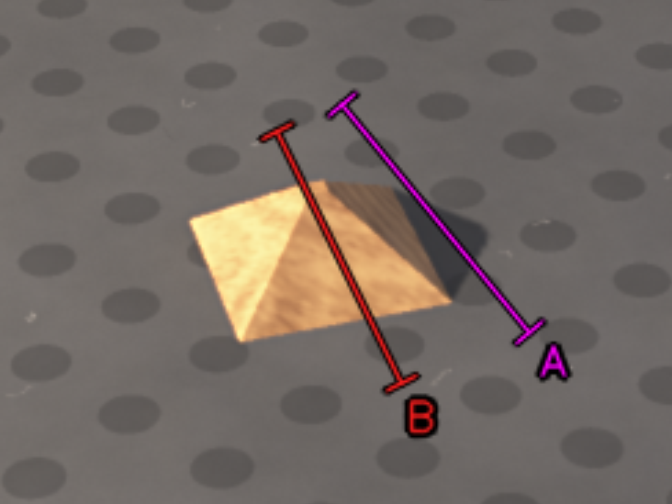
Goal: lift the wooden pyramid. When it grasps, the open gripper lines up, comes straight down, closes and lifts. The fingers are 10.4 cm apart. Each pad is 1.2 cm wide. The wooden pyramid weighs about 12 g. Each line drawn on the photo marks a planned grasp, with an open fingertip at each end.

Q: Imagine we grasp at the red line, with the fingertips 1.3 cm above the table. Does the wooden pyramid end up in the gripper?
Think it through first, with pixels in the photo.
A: Open fingertips: (276, 131) and (401, 383)
Way in: clear.
The fingers overlap it by 0.8 cm from their tips.
They meet a corner or a slope.
That's too steep for friction to hold.
Answer: No
